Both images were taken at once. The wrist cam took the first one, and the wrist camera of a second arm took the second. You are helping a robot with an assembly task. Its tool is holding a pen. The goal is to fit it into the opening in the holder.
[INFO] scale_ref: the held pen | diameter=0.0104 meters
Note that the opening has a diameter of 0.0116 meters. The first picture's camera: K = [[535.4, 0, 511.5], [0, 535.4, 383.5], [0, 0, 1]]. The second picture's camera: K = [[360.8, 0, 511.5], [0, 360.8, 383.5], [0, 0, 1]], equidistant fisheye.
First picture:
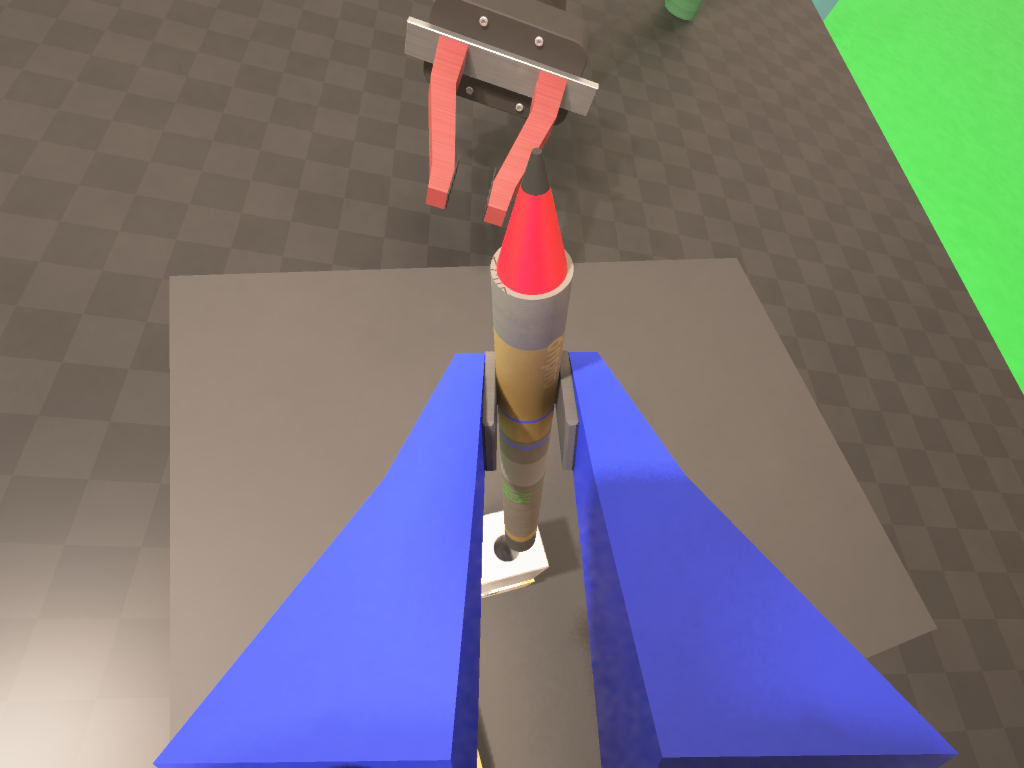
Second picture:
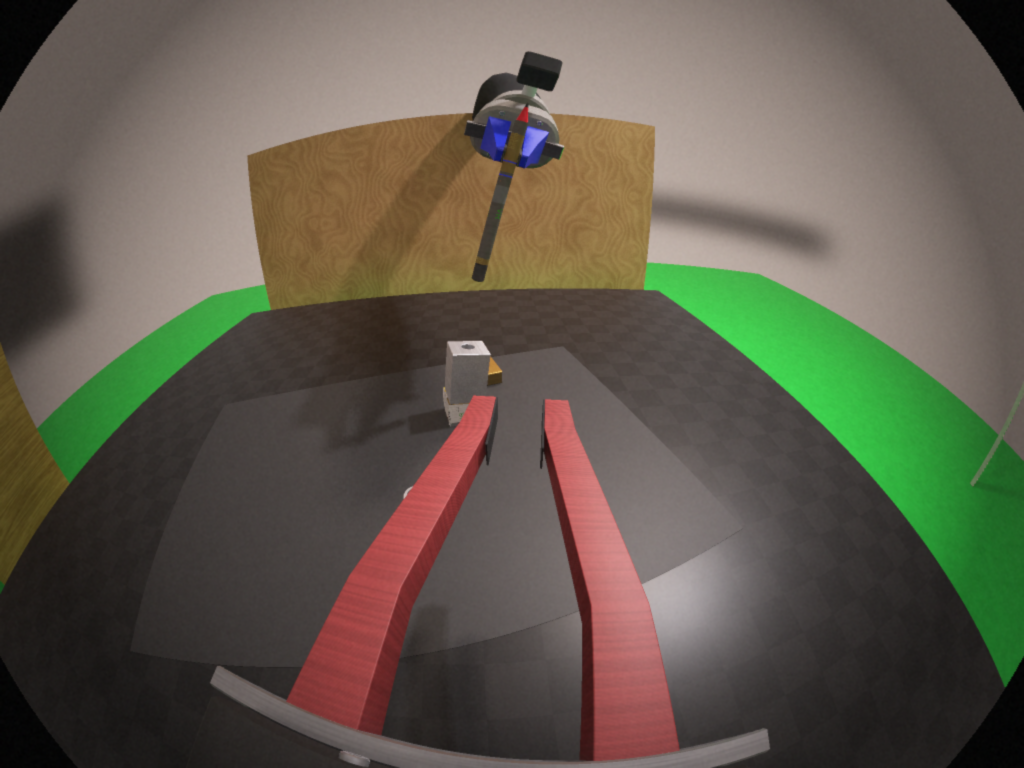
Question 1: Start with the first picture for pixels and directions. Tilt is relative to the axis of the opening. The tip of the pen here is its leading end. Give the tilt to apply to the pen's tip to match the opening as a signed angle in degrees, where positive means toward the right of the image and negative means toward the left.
-8°
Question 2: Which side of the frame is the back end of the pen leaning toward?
Left
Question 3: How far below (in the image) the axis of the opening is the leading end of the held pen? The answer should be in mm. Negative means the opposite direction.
6.0
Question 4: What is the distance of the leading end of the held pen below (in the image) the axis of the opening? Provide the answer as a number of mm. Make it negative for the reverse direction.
6.0
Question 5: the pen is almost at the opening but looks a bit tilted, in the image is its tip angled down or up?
its tip is angled down.
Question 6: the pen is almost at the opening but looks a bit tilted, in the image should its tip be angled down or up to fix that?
its tip should be angled up.
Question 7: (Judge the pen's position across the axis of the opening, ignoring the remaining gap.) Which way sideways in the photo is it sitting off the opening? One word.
left
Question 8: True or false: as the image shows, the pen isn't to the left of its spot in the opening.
False
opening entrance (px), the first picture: [507, 547]
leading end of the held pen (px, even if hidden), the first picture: [520, 536]
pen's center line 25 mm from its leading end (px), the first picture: [521, 515]
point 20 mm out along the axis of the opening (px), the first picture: [513, 539]
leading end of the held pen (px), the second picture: [477, 280]
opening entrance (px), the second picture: [467, 346]
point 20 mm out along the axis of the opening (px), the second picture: [469, 324]
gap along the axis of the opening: 56.3 mm
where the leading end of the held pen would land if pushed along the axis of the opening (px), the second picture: [471, 344]
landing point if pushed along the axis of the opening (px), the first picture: [500, 561]
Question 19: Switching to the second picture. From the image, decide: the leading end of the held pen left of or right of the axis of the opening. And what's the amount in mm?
2.7 mm right
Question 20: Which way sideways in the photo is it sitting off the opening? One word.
right
